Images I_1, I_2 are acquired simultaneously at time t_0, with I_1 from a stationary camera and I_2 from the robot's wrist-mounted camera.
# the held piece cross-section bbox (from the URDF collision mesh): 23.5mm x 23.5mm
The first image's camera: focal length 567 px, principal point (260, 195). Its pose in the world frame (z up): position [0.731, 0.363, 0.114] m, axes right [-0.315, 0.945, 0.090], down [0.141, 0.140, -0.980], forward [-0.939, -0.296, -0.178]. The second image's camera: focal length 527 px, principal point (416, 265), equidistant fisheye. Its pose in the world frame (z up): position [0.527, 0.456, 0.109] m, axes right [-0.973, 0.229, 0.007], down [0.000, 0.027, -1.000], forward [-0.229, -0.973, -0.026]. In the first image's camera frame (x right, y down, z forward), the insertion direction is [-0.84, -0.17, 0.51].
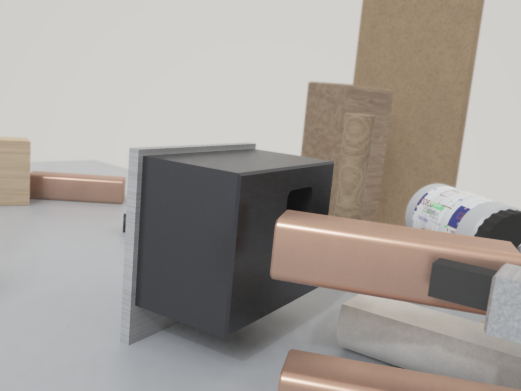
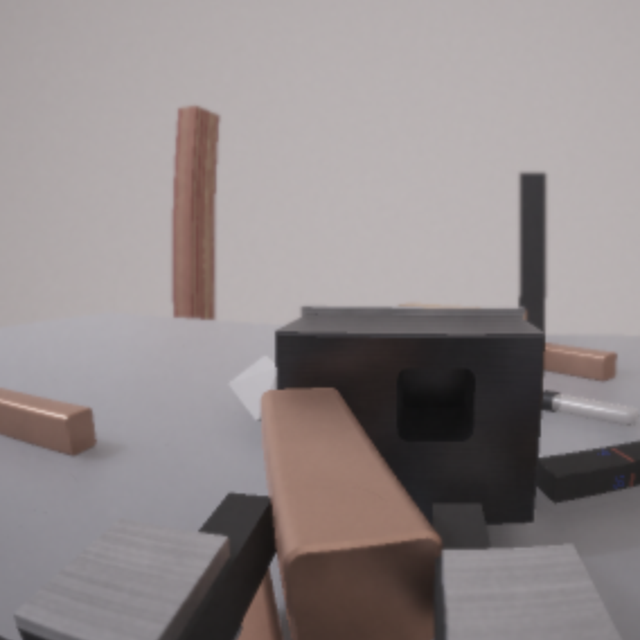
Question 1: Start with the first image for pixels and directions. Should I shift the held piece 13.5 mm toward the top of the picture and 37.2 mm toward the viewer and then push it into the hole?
Not yet. That move goes the wrong way. Tilt the held piece's tail end 4° toward the bottom of the picture and 18° toward the viewer, pivoting on its tip. Shift the held piece 13.5 mm toward the top of the picture and 37.2 mm away from the viewer. Then guide it straight in.
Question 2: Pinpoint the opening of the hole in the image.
(298, 214)
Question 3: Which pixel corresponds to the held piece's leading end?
(278, 242)
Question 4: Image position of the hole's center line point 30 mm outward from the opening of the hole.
(360, 227)
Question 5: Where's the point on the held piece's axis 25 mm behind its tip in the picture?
(343, 253)
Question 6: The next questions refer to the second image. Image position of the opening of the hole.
(435, 405)
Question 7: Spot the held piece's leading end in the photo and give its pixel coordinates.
(301, 426)
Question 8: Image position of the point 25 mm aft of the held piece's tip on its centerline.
(312, 458)
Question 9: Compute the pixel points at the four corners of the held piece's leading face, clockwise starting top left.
(262, 391), (337, 388), (339, 457), (266, 462)
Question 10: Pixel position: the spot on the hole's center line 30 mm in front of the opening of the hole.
(438, 439)
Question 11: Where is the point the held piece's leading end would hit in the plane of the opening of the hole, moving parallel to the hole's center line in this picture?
(310, 413)
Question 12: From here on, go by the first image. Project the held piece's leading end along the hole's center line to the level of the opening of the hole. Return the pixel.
(250, 236)
